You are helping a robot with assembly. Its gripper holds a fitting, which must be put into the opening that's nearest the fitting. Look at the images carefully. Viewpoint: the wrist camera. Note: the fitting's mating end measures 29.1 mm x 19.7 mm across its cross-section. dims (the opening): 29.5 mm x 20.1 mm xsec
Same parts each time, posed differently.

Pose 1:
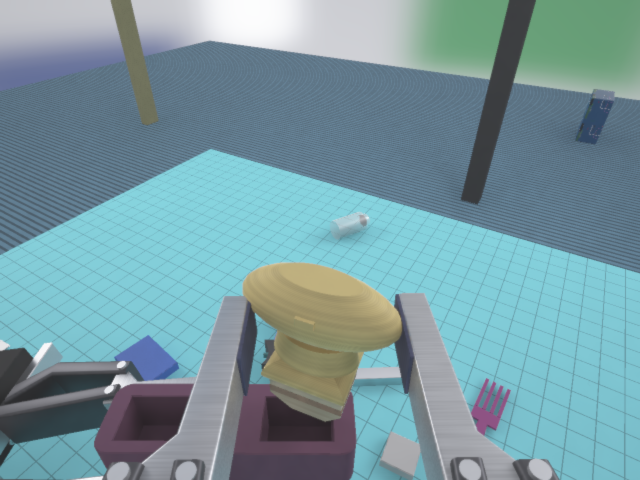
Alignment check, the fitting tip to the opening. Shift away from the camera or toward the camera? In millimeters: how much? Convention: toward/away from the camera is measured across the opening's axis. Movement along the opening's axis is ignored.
toward, 1.9 mm
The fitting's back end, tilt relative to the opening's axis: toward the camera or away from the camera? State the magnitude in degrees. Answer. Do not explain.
toward, 1°
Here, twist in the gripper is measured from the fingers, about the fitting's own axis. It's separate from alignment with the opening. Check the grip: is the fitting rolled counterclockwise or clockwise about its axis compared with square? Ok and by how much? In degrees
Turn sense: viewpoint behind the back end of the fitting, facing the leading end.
clockwise, 22°
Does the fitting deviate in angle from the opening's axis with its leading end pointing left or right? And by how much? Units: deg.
left, 2°
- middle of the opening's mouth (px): [298, 417]
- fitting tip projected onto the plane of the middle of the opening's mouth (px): [312, 413]
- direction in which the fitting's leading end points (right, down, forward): [-0.04, 0.82, 0.57]
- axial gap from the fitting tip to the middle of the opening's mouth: 6.4 mm

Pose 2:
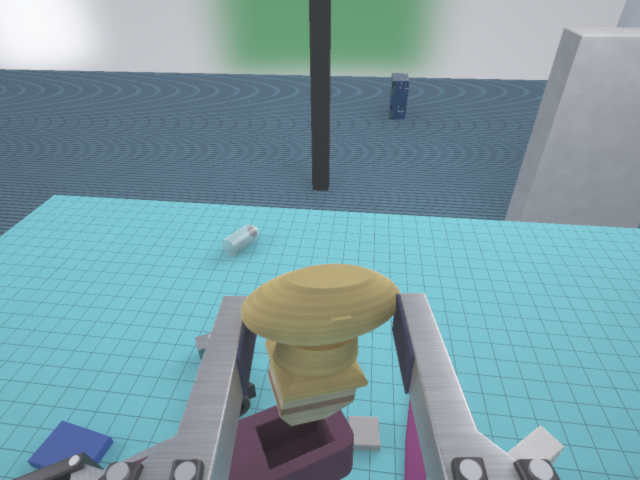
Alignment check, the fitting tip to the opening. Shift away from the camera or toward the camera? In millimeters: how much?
away, 2.1 mm
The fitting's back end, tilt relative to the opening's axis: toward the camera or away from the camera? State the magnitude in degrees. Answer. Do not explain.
away, 3°
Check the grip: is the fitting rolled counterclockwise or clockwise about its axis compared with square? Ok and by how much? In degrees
counterclockwise, 19°
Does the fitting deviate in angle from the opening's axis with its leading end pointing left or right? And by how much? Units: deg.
left, 9°
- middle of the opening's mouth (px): [294, 433]
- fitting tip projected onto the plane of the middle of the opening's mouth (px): [307, 436]
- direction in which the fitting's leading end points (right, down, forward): [-0.13, 0.86, 0.50]
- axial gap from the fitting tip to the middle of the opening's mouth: 18.9 mm

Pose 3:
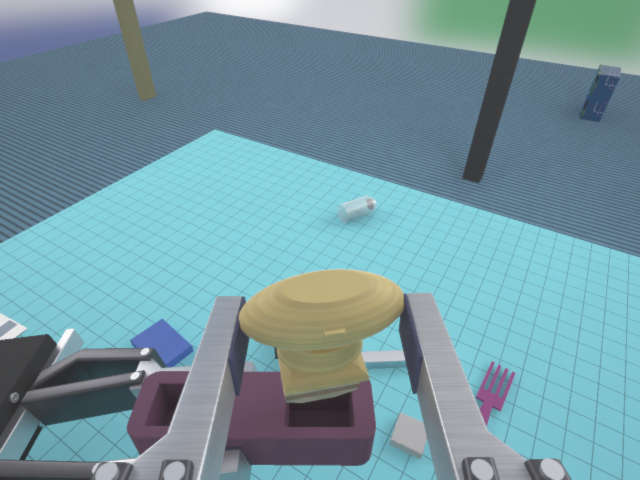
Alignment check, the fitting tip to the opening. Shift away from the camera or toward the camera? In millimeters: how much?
toward, 1.8 mm
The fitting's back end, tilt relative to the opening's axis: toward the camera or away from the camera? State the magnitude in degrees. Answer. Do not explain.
toward, 6°
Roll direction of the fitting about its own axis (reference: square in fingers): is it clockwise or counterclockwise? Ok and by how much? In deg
counterclockwise, 12°
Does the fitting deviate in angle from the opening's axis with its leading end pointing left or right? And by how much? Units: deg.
left, 3°
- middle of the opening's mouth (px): [319, 404]
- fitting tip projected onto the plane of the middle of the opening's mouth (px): [315, 400]
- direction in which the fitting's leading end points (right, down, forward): [-0.05, 0.73, 0.68]
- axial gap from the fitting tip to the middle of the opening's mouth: 9.4 mm

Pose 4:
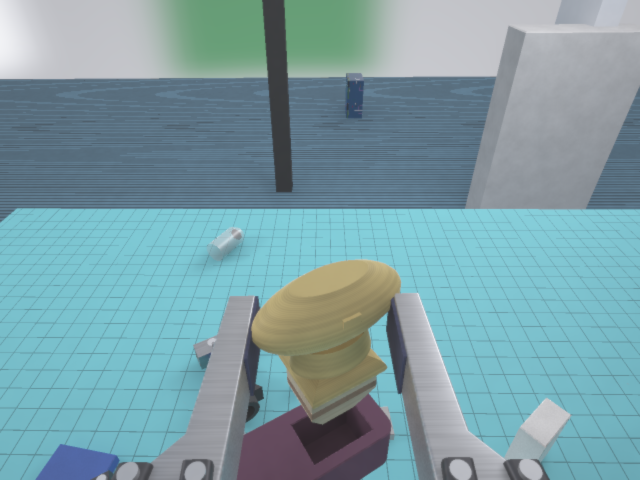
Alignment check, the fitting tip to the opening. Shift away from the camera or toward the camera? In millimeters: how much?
0.0 mm
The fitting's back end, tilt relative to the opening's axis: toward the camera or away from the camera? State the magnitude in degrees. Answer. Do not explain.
0°
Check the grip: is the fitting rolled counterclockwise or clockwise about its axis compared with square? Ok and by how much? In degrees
counterclockwise, 31°
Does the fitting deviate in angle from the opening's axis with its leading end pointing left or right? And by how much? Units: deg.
0°
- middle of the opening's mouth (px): [331, 427]
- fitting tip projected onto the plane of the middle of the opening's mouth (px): [331, 427]
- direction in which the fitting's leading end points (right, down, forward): [0.03, 0.83, 0.55]
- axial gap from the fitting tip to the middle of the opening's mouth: 15.4 mm

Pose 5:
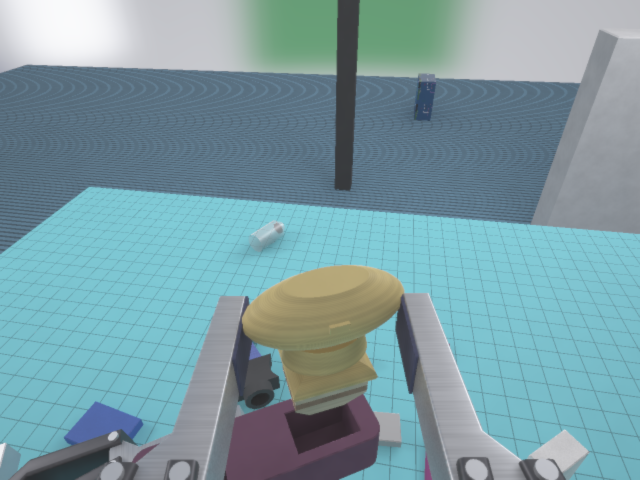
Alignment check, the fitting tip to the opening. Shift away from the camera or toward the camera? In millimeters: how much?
away, 1.9 mm
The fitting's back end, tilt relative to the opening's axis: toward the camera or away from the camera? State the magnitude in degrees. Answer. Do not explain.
toward, 4°
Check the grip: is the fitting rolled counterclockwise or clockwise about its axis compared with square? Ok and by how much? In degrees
counterclockwise, 18°
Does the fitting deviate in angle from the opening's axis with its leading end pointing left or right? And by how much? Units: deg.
left, 2°
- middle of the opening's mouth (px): [321, 421]
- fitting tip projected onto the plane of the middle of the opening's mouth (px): [323, 425]
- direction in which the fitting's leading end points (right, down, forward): [-0.01, 0.79, 0.61]
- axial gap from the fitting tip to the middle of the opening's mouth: 19.7 mm

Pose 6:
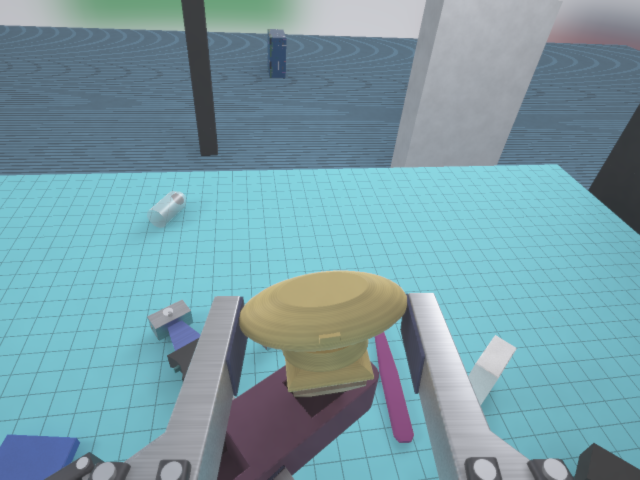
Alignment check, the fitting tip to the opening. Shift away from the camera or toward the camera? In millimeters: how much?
away, 1.8 mm
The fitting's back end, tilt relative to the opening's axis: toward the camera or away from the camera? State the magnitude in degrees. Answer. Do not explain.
toward, 8°
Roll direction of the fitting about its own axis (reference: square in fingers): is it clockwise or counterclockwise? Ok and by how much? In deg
counterclockwise, 8°
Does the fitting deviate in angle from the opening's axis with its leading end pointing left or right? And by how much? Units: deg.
right, 4°
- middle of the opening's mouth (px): [323, 380]
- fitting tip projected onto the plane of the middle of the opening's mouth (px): [326, 384]
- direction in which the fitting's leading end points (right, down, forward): [0.04, 0.69, 0.73]
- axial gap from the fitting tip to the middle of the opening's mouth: 1.6 mm

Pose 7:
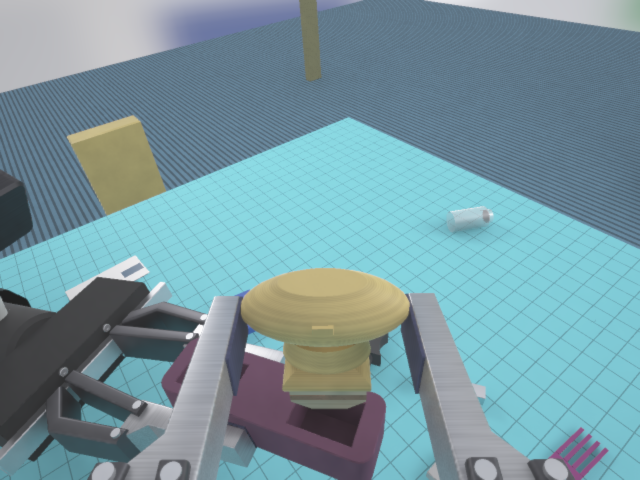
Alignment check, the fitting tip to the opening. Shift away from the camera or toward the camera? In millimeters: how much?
toward, 0.9 mm
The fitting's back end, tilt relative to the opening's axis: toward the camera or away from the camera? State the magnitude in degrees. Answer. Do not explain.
0°
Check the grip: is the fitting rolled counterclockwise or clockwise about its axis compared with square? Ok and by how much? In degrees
clockwise, 2°
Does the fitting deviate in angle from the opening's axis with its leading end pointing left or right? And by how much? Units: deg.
0°
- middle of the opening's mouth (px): [326, 413]
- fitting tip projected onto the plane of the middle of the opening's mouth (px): [330, 411]
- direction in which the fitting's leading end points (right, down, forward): [0.06, 0.78, 0.62]
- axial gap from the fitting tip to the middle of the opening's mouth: 11.5 mm

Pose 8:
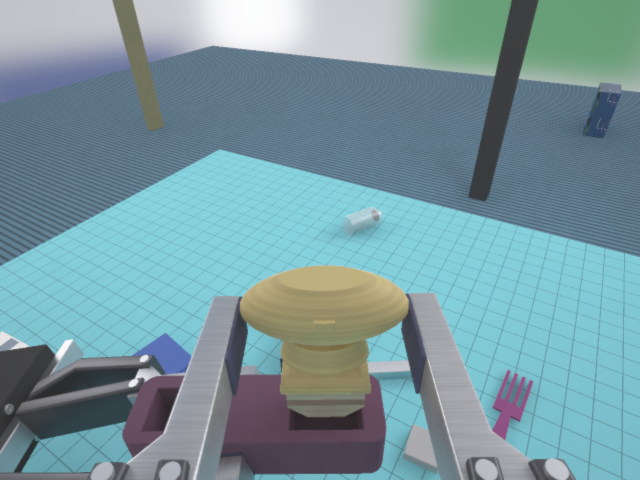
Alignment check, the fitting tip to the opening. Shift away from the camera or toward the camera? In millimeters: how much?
0.0 mm
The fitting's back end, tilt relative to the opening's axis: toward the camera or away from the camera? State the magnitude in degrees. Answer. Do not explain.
0°
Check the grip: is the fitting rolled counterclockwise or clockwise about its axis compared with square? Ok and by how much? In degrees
0°
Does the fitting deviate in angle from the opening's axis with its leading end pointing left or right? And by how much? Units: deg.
0°
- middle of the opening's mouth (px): [325, 406]
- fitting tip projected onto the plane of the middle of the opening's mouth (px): [325, 406]
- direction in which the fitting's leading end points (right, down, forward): [0.03, 0.83, 0.56]
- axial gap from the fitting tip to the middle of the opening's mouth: 0.8 mm
